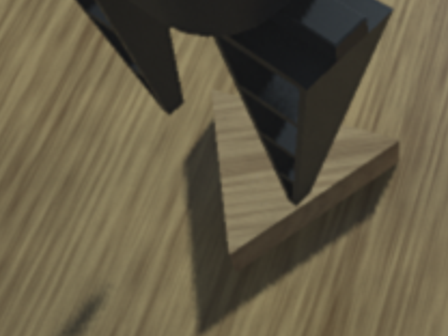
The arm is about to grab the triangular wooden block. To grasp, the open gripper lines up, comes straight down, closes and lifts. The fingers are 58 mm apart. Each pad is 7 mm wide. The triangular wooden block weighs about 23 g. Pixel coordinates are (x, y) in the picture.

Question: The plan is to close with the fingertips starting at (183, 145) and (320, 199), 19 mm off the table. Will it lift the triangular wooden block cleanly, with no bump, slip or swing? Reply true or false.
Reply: false
